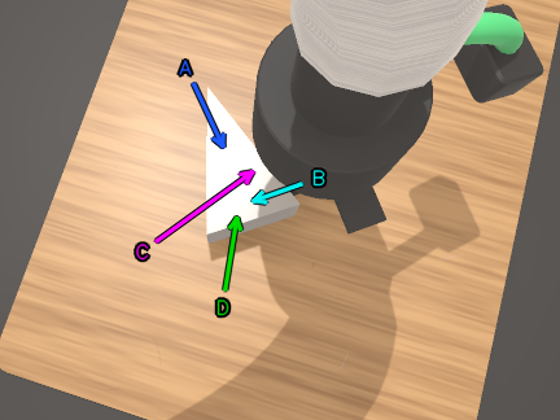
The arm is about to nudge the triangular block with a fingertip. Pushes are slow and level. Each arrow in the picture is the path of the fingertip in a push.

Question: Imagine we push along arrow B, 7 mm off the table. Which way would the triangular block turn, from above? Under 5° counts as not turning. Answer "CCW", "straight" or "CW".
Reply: CW
